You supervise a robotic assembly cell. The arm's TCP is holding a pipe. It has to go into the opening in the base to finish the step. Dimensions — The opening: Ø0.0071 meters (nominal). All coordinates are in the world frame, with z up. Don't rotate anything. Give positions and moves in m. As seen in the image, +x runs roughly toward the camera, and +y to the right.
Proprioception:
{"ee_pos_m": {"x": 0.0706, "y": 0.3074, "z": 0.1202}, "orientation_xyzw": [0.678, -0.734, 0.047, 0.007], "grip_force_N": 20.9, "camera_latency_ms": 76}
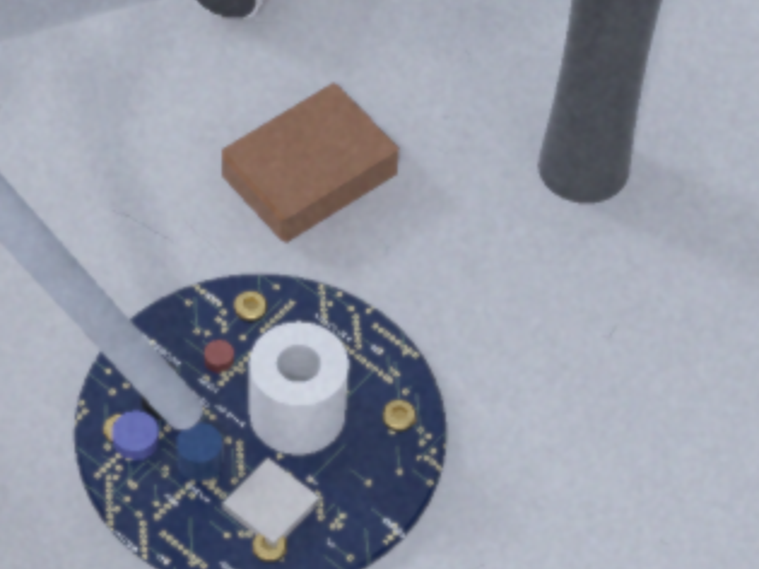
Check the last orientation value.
[0.678, -0.734, 0.047, 0.007]
